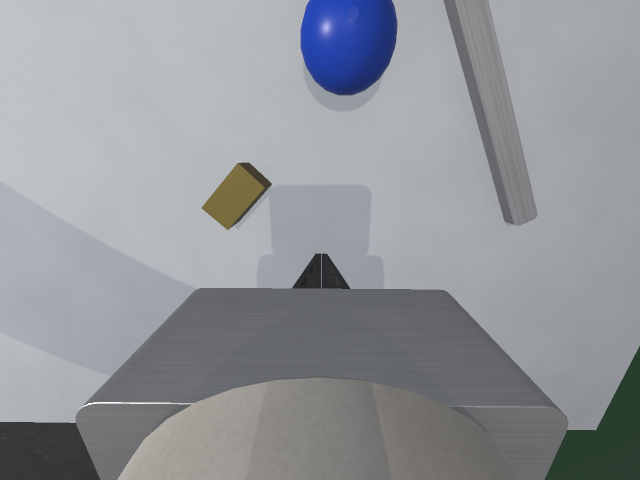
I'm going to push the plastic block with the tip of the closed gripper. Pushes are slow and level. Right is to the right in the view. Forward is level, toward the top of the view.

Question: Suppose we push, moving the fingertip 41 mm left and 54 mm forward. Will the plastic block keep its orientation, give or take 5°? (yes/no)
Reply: no

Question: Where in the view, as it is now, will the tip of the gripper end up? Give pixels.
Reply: [256, 179]

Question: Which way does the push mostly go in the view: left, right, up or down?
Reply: up

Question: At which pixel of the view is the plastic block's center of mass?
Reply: [238, 195]
